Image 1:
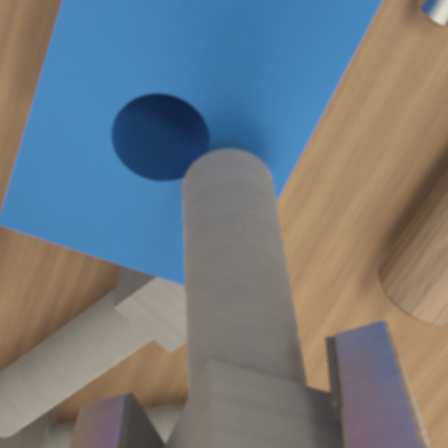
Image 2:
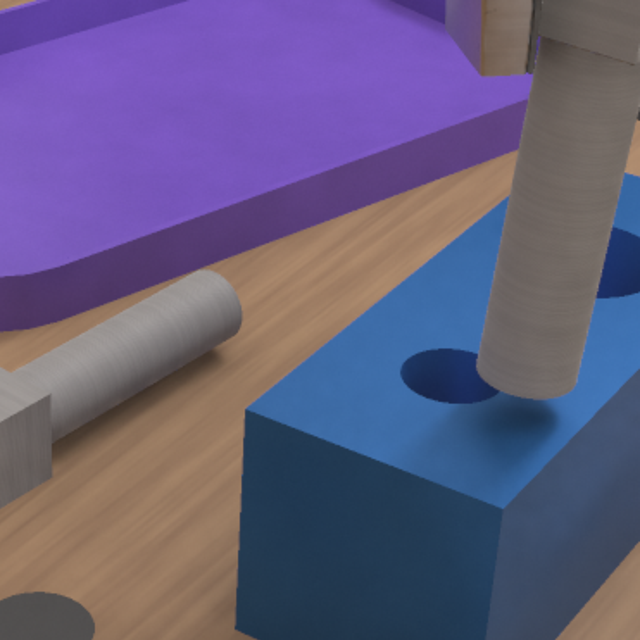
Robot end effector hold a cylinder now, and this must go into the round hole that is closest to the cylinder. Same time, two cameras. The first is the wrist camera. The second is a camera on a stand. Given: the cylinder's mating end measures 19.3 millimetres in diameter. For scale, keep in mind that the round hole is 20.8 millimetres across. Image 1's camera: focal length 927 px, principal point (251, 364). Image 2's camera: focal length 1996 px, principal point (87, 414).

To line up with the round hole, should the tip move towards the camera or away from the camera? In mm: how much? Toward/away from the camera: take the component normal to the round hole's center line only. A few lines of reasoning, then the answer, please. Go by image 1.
Image 1: tip at (228, 190), round hole at (160, 139)
Image 2: tip at (526, 372), round hole at (452, 375)
Let g be the gap along the axis, d the offset away from image 1's camera, and s the offset to the right in image 1
s ≈ 14.8 mm
In image 1 it looks 8.2 mm out along the axis: 0.5 g + 0.87 d - 0.06 s = 8.2
In image 2 it looks 2.1 mm out along the axis: 0.85 g - 0.52 d - 0.07 s = 2.1
Solving: g = 7.5 mm, d = 6.2 mm
Final answer: Towards, 6.2 mm
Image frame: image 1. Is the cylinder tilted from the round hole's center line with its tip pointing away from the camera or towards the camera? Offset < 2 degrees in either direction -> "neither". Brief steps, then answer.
If it were straight, the cylinder would be seen about 32° from end-on
It's seen about 31° from end-on
Its back end leans 32 - 31 = 1° towards the camera, so its tip points away from the camera
Final answer: neither
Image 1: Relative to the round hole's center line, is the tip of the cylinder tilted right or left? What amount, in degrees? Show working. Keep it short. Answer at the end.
Tip at (228, 190)
50 mm back along its center line: (243, 343)
If it were straight, that would be at (225, 349)
The difference has a component of 17.4 px right
At about 5.85 px/mm, that's 17.4 / 5.85 = 3.0 mm
Its back end leans asin(3.0 / 50) = 3° that way, so its tip points left
Final answer: Left, 3 degrees
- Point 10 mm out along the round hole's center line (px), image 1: (157, 163)
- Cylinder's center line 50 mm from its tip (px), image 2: (576, 136)
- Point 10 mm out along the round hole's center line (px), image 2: (457, 332)
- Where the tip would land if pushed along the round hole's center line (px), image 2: (521, 405)
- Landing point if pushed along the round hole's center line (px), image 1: (228, 170)
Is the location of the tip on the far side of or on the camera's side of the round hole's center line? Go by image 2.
Camera's side
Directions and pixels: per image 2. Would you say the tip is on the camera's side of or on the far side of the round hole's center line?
Camera's side
